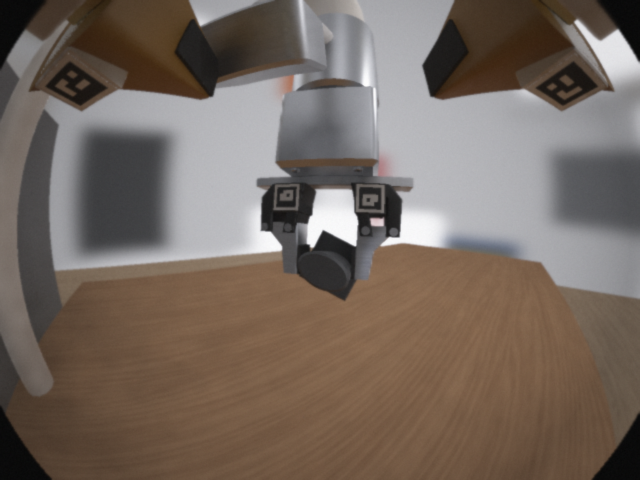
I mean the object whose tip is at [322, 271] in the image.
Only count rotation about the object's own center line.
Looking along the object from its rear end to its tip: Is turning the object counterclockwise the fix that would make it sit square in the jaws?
no

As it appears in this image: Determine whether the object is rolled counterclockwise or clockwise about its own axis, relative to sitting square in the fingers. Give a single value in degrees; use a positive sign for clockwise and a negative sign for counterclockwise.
24

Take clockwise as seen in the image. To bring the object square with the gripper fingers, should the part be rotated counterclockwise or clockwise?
counterclockwise
